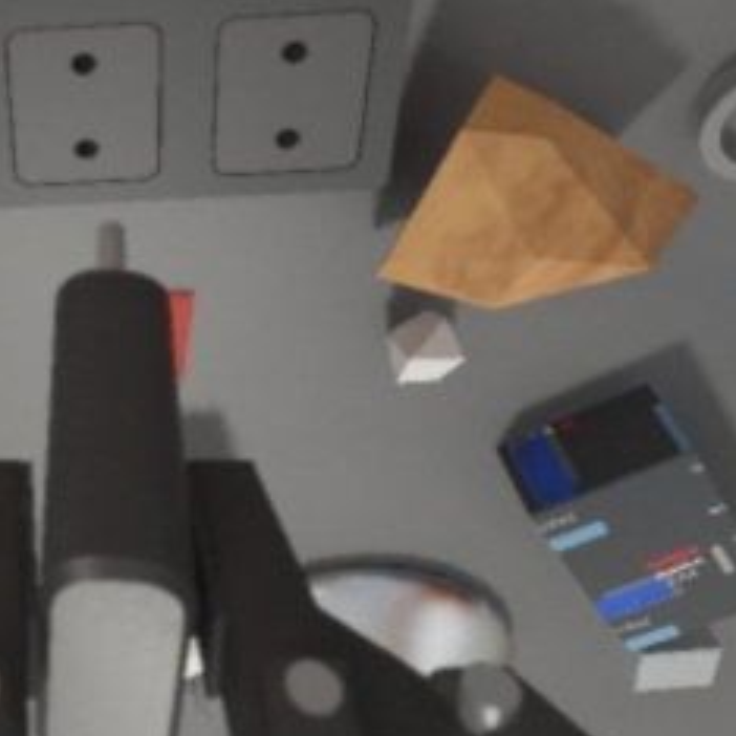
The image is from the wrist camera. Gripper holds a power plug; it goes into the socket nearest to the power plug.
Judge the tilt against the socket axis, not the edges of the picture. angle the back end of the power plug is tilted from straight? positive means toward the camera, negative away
+2°

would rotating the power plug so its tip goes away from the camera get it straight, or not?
no

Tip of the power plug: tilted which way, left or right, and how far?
5° to the right

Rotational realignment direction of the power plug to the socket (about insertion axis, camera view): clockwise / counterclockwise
counterclockwise

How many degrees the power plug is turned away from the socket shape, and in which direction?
4° clockwise
